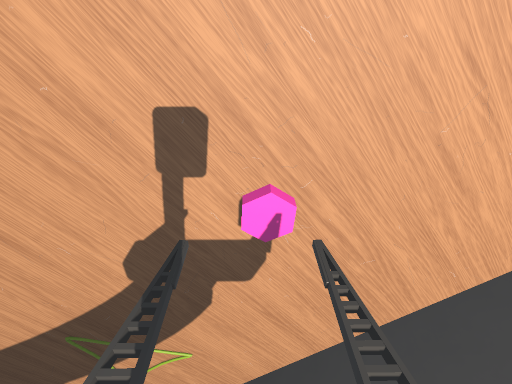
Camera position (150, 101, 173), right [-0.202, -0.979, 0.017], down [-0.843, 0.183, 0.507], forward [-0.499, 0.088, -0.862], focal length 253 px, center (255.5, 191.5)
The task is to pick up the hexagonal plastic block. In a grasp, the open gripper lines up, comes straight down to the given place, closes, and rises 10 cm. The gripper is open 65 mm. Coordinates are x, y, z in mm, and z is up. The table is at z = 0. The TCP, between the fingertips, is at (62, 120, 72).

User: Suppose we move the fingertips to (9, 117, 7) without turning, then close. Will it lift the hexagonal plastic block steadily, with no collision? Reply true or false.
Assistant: false
